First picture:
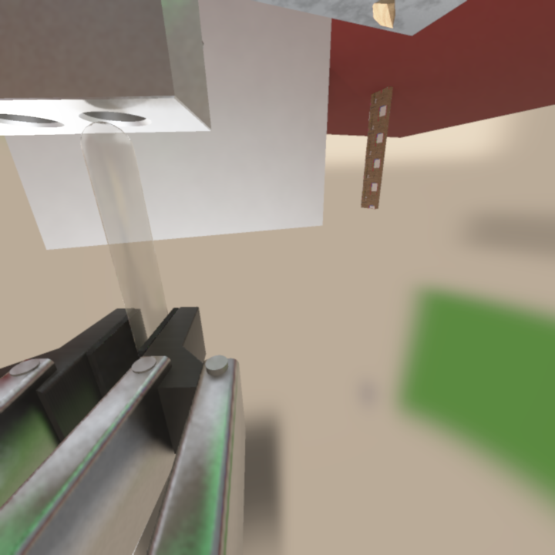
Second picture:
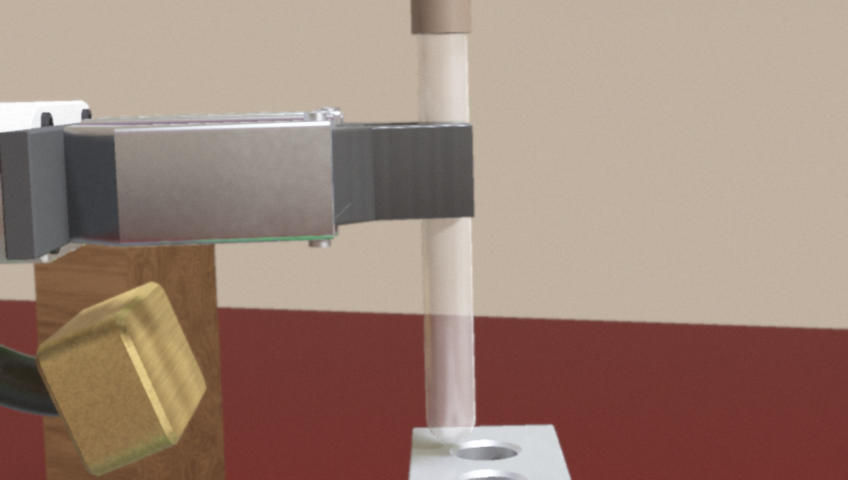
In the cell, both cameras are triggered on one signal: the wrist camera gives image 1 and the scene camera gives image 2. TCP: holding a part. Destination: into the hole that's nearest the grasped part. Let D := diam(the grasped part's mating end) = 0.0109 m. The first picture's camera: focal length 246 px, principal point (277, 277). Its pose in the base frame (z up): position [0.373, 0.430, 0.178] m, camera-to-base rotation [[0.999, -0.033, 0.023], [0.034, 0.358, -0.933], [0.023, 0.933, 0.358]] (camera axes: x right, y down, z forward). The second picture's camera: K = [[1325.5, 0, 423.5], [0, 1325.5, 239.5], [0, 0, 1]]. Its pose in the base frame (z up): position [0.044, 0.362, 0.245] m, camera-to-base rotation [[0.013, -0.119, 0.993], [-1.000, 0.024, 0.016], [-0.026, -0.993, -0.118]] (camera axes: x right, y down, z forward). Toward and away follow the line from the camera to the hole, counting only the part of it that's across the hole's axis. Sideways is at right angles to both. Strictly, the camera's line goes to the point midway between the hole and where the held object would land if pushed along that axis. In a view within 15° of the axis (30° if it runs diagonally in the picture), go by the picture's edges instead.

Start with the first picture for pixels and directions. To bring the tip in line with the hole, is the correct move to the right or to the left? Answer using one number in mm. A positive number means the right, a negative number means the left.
3
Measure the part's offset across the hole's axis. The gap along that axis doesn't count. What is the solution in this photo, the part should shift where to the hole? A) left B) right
B
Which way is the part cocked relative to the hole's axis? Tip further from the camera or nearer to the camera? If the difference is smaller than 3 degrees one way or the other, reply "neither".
neither
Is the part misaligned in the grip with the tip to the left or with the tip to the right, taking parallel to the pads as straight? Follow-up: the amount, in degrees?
0 degrees
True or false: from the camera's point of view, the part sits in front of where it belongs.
True
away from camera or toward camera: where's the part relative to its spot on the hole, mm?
toward camera, 7 mm
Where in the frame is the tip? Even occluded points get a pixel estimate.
(102, 122)
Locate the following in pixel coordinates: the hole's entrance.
(117, 119)
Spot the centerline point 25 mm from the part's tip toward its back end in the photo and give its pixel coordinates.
(128, 229)
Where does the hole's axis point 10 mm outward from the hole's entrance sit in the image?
(126, 162)
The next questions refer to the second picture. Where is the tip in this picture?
(451, 441)
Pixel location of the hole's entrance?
(485, 450)
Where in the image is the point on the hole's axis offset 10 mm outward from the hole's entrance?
(484, 406)
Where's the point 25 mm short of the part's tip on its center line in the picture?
(448, 332)
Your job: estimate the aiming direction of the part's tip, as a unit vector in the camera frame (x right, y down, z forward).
[0.03, 0.99, 0.12]
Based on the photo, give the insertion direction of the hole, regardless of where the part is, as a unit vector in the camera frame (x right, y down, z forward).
[0.03, 0.99, 0.12]
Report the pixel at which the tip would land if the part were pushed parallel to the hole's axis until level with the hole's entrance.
(451, 450)
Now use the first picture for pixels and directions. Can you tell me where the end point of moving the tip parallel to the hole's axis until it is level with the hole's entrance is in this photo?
(100, 111)
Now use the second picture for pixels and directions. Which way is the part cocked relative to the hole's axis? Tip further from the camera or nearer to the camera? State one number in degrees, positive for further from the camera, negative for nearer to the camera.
0
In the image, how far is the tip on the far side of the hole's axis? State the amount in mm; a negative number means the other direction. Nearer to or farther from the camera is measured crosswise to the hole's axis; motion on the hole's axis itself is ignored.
0
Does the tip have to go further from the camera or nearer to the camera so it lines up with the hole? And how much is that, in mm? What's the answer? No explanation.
0 mm
